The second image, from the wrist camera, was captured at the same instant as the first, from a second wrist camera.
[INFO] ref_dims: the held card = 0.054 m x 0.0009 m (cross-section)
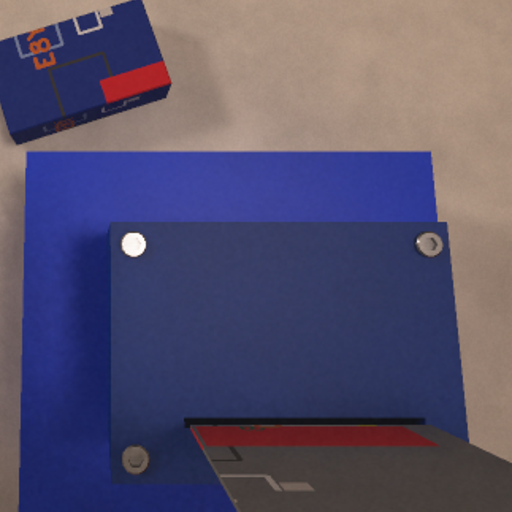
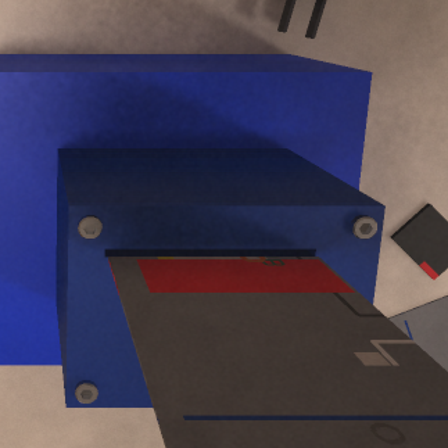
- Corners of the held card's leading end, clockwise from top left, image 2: (113, 256), (313, 256), (312, 259), (113, 259)
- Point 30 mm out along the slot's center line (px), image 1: (353, 458)
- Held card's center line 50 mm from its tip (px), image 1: (410, 502)
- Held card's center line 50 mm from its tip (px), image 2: (301, 381)

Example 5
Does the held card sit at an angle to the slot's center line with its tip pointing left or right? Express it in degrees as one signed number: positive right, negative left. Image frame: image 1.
0
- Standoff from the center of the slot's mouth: 3 mm
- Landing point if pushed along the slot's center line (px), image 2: (209, 252)
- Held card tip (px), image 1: (310, 426)
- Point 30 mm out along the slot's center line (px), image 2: (252, 312)
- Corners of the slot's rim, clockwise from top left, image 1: (184, 417), (424, 417), (425, 428), (184, 428)
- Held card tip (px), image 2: (213, 257)

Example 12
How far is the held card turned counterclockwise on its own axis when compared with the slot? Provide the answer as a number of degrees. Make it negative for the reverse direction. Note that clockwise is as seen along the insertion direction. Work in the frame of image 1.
0
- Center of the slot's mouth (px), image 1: (304, 422)
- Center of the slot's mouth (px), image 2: (210, 253)
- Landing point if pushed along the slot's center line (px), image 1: (305, 423)
